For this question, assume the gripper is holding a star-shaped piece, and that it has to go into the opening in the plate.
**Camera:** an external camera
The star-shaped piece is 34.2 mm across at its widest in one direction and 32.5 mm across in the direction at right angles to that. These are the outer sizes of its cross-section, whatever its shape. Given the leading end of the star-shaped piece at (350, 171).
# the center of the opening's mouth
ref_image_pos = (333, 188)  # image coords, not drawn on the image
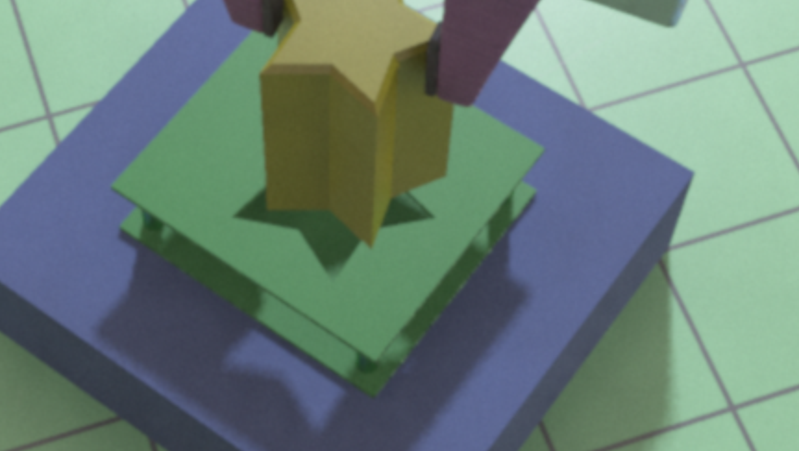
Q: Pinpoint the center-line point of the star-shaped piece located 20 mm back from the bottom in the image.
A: (351, 113)
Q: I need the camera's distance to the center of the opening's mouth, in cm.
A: 37.8 cm
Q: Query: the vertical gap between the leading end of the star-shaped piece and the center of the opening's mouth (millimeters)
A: 35.0
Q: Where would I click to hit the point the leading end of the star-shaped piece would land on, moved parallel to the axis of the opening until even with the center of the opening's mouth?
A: (348, 258)
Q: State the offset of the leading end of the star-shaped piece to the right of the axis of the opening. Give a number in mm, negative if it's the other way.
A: 3.4
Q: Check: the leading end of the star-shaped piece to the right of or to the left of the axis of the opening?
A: right
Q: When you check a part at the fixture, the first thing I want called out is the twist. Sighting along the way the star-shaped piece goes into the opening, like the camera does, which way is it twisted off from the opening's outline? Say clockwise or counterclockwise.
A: counterclockwise
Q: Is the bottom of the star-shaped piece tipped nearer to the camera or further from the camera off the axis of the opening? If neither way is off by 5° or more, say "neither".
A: neither
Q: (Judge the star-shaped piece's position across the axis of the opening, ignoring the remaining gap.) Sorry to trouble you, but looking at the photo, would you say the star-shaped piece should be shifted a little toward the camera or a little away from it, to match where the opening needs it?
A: away
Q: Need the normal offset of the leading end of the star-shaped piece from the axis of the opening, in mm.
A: 17.0
